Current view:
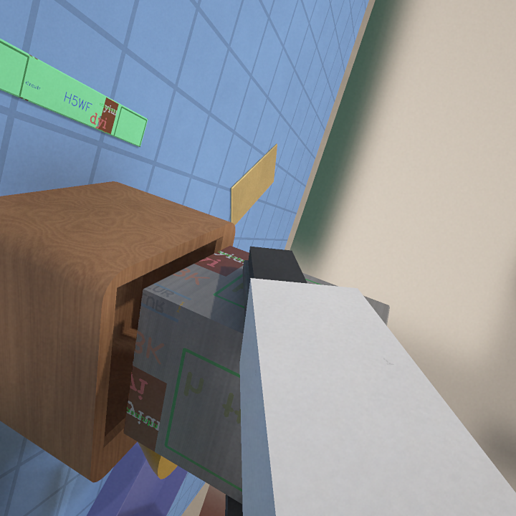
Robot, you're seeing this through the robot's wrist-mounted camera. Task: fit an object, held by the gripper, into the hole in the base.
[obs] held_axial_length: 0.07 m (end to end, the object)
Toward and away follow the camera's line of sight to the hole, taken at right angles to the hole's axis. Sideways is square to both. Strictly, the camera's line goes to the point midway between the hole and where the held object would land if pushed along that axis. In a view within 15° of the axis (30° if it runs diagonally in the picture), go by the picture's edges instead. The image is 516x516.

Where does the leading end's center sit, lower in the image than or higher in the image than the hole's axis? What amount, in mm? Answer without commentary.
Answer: Higher, 2.4 mm
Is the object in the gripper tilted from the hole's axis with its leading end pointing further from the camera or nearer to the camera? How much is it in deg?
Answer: 0°
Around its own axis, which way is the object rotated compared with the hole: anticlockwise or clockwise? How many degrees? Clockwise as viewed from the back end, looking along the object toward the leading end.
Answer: Clockwise, 2°
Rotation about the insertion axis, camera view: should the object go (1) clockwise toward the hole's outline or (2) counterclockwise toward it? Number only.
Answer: 2
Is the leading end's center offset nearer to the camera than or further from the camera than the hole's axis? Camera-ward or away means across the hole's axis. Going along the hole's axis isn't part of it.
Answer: Nearer
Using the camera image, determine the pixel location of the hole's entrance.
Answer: [170, 330]
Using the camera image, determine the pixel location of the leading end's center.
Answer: [181, 328]
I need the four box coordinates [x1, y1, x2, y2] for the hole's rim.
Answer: [107, 241, 220, 440]
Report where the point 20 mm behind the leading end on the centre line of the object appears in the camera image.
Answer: [226, 349]
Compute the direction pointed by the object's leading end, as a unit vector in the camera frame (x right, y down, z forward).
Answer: [-0.90, -0.34, 0.28]
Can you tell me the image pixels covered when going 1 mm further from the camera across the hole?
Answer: 1.0
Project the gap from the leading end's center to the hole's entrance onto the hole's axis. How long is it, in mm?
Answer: 6.1 mm
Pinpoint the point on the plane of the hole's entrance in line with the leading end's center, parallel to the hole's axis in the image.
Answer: [168, 322]
